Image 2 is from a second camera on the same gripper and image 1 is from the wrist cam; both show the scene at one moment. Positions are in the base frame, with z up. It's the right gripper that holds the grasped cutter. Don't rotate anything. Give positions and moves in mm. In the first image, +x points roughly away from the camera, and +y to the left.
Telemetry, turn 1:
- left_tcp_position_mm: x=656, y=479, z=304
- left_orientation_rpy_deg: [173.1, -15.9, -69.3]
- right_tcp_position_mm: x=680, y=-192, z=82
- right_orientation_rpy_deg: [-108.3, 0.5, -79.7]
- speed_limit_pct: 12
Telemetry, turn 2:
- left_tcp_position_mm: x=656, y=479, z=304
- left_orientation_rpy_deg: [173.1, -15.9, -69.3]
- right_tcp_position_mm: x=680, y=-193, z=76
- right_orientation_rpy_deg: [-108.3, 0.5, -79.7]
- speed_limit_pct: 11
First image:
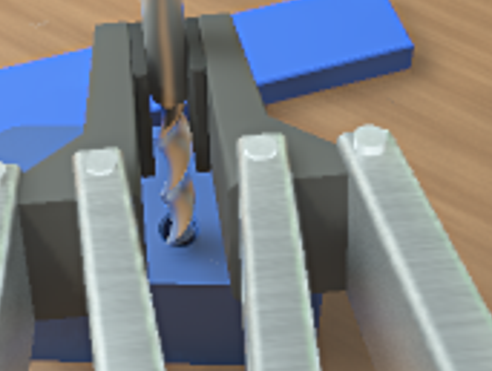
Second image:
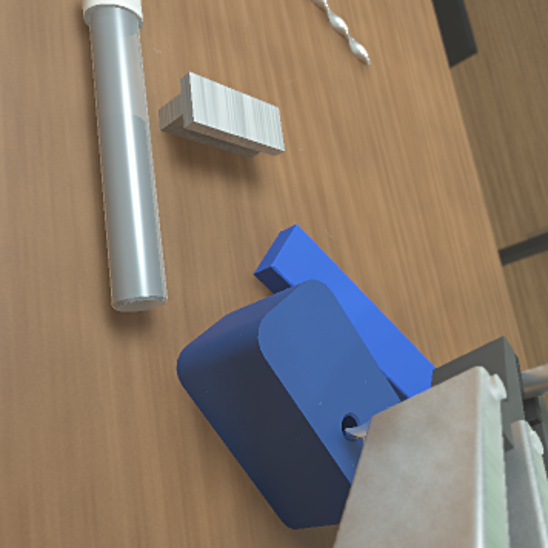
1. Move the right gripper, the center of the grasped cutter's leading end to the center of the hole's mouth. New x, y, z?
x=683, y=-192, z=74
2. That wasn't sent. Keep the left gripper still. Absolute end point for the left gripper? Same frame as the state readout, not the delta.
x=656, y=479, z=304
